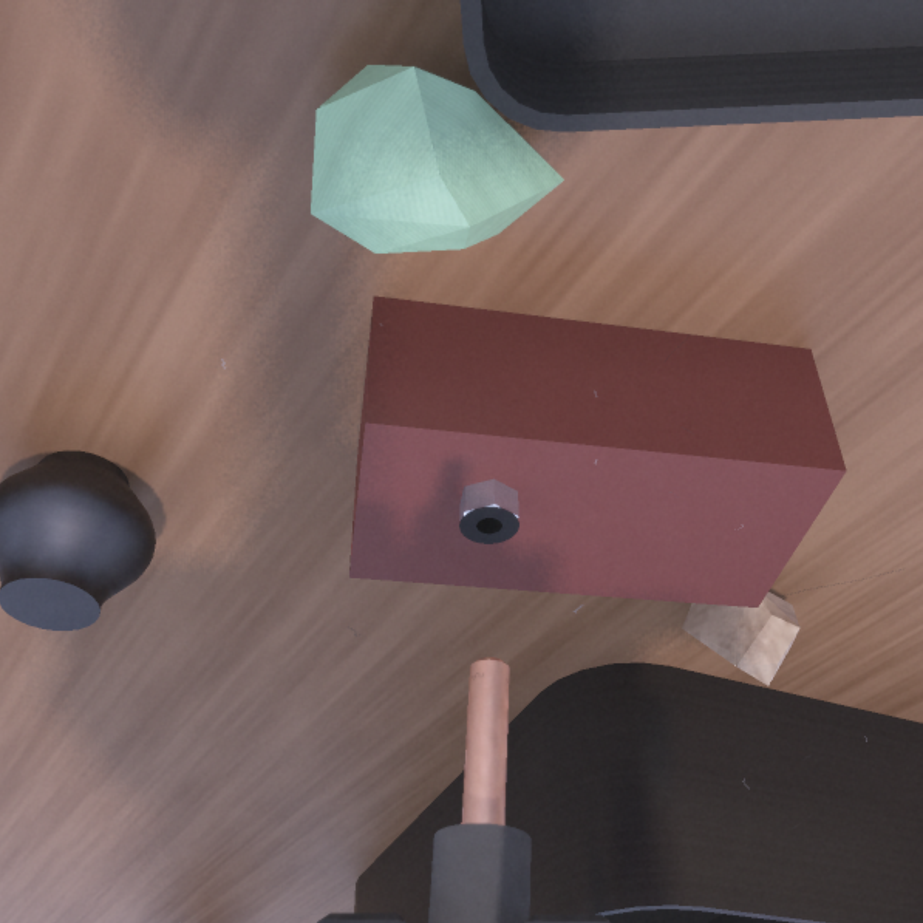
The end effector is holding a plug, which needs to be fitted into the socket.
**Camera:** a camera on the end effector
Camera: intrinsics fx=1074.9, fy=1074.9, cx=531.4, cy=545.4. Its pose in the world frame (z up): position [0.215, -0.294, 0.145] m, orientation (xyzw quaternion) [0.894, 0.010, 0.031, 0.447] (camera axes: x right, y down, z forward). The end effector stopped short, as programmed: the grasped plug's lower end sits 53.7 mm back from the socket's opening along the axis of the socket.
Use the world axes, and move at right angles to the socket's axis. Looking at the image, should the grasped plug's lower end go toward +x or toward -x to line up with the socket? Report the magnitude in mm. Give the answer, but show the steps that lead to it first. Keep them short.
Move to the right ≈ 0.4 mm, along [1.00, 0.03, 0.00]
Move further from the camera ≈ 46.1 mm, along [0.03, -1.00, 0.00]
x: 0.4 × 1.0 + 46.1 × 0.03 = 1.8 mm
Answer: +x, 1.8 mm

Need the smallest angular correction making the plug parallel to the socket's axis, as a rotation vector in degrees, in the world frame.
[-5, 3, 0]

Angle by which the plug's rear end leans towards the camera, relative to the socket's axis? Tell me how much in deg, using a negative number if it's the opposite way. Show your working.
Tip at (490, 663)
20 mm back along its center line: (481, 860)
If it were straight, that would be at (495, 854)
The difference has a component of 6.5 px further from the camera
At about 4.05 px/mm, that's 6.5 / 4.05 = 1.6 mm
Its rear end leans asin(1.6 / 20) = 5° that way, so its tip points nearer to the camera
Answer: -5

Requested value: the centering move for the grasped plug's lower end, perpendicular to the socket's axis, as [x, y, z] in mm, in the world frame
[1.8, -46.0, 0.0]

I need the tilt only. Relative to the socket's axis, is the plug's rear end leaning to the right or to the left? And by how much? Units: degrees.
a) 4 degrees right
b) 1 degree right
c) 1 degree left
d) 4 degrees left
d

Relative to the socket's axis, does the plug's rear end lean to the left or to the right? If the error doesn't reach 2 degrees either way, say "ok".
left

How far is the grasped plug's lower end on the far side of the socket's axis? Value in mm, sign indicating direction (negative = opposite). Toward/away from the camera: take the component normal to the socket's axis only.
-46.1

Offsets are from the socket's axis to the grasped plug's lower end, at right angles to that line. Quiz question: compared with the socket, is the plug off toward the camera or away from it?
Toward it

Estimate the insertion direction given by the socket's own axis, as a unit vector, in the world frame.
[0.00, 0.00, -1.00]

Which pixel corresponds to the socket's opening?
(489, 525)

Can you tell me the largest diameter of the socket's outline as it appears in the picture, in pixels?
26 px

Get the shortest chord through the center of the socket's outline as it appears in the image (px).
16 px

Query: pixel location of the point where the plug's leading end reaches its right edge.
(503, 663)

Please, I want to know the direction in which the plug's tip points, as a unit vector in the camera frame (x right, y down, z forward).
[0.02, -0.85, 0.53]

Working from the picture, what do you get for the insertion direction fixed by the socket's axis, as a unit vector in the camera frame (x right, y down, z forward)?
[-0.05, -0.80, 0.60]

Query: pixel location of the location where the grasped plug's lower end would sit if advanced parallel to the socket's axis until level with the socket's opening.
(480, 310)
